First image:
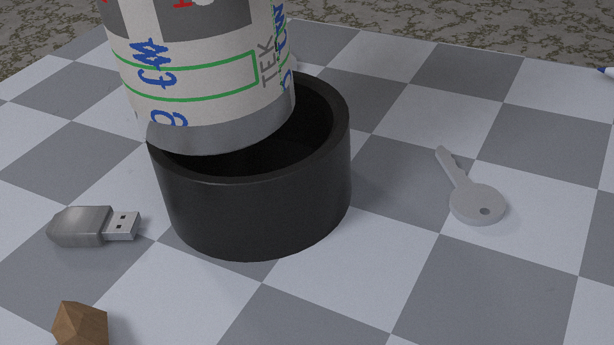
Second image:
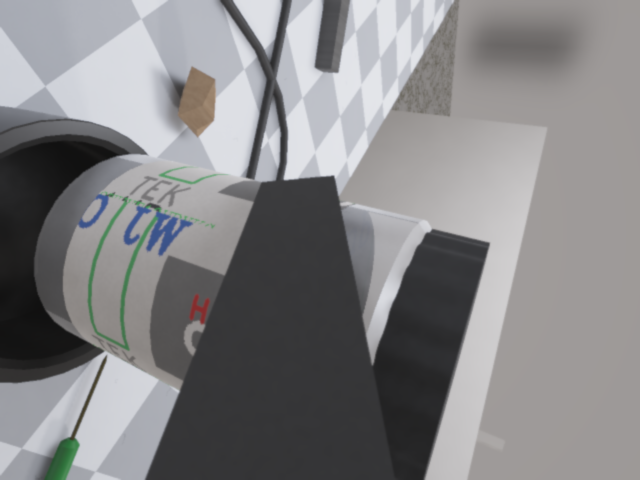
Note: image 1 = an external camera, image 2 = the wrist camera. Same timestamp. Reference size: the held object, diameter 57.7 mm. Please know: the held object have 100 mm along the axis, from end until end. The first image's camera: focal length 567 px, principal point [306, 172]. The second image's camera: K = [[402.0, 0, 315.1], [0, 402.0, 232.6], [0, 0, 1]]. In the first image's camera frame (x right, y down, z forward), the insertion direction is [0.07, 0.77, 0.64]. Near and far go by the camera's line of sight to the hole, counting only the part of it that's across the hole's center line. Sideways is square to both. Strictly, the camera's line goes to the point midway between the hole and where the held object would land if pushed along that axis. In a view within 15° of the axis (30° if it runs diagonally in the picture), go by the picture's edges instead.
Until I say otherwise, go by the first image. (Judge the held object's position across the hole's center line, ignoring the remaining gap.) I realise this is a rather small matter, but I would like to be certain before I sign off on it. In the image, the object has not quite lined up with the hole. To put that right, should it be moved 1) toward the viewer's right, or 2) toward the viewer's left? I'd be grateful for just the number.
1

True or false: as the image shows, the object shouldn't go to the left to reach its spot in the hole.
True

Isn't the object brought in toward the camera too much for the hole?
Yes
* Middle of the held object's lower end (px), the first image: [217, 111]
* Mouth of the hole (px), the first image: [247, 118]
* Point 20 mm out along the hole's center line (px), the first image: [240, 72]
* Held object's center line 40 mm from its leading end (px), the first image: [195, 6]
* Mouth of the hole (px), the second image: [76, 253]
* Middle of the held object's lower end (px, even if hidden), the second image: [128, 245]
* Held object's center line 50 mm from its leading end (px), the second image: [260, 294]
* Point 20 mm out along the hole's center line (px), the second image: [122, 272]
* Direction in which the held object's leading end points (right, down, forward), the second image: [-0.88, -0.24, 0.40]
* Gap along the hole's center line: 8.1 mm
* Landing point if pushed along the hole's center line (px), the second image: [110, 239]
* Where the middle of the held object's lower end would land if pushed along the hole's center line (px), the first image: [221, 129]
